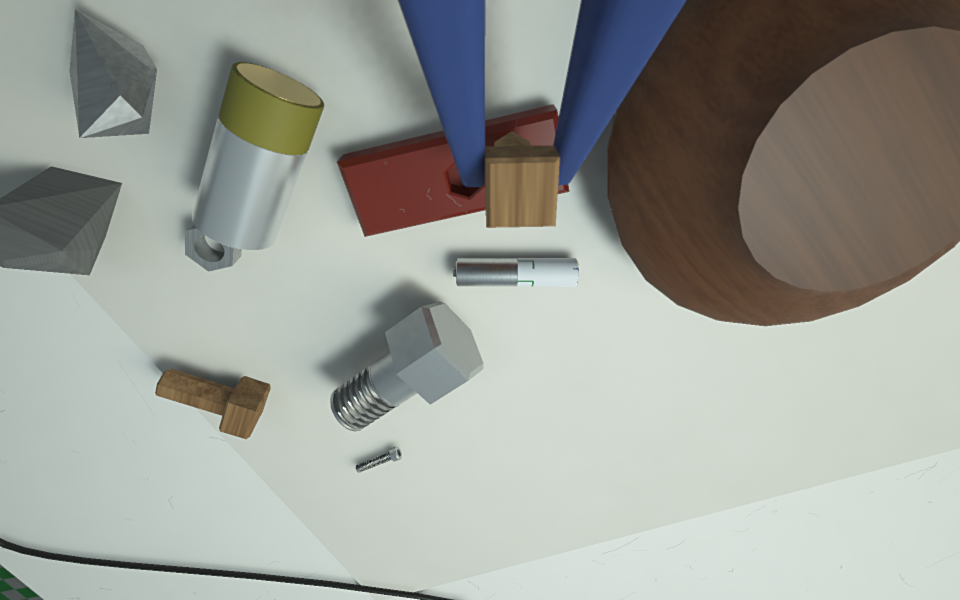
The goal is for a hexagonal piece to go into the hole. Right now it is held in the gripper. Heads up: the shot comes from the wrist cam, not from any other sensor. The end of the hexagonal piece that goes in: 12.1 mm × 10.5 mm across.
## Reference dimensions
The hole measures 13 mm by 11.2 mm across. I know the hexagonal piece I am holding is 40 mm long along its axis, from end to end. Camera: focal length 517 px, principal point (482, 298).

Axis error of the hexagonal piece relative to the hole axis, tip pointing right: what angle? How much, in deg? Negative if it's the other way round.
+0.1
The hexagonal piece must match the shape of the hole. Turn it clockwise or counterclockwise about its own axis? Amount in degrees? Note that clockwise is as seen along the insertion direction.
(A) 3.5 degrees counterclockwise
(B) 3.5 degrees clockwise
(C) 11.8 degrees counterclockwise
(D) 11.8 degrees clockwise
C
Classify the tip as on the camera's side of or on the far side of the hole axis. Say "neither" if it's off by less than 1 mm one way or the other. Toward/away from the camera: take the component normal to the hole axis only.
Camera's side
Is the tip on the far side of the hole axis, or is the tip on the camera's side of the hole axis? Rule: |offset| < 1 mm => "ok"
Camera's side
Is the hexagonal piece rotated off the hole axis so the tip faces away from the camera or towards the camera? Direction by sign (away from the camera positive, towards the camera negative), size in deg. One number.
+0.1
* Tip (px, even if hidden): (511, 151)
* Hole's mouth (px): (464, 179)
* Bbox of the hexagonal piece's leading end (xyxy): [497, 135, 526, 167]
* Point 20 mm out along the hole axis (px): (463, 200)
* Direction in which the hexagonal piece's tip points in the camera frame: [-0.01, -0.50, 0.86]
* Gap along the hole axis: 6.3 mm
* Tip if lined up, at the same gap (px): (464, 185)
